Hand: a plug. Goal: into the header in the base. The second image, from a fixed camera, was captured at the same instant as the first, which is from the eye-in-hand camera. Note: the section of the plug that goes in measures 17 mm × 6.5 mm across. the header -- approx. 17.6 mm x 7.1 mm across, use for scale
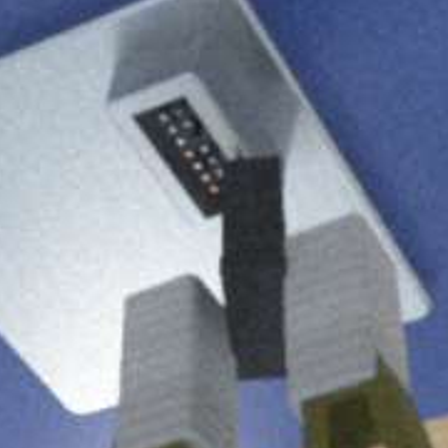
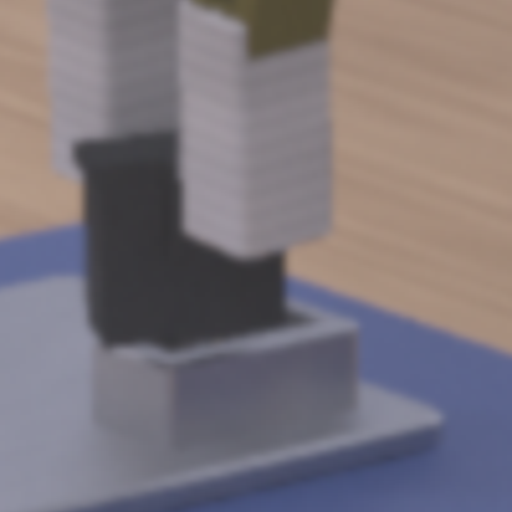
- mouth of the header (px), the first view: [195, 160]
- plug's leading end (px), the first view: [256, 208]
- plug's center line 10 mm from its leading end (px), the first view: [258, 272]
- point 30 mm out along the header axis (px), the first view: [163, 355]
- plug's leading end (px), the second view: [186, 328]
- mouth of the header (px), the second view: [225, 329]
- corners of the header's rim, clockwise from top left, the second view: [124, 336], [276, 303], [324, 321], [172, 355]
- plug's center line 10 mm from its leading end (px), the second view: [183, 224]
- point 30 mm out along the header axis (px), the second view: [223, 10]
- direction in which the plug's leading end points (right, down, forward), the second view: [0.05, 0.96, 0.28]
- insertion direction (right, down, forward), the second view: [0.02, 0.98, 0.19]
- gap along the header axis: 2.5 mm
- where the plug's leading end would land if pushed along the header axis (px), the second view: [186, 354]
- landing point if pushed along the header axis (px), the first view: [258, 194]

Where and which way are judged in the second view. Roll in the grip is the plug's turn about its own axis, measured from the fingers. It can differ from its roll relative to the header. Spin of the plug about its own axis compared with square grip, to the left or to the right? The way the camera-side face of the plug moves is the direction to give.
left

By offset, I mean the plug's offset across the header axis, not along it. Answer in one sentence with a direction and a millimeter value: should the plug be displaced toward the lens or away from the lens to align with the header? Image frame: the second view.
It should be displaced 8.0 mm away from the lens.

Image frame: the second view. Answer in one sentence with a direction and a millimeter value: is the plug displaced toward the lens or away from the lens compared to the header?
It is displaced 8.0 mm toward the lens.

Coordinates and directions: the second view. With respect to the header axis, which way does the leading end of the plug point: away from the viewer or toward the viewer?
away

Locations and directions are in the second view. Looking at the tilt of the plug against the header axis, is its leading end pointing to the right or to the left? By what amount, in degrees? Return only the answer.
right, 1°

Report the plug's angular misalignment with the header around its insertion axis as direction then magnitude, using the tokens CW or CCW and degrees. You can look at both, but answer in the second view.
CW 23

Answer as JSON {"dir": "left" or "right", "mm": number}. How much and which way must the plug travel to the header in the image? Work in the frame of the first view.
{"dir": "left", "mm": 7.8}

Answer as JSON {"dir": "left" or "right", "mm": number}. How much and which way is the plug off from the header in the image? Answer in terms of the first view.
{"dir": "right", "mm": 7.8}
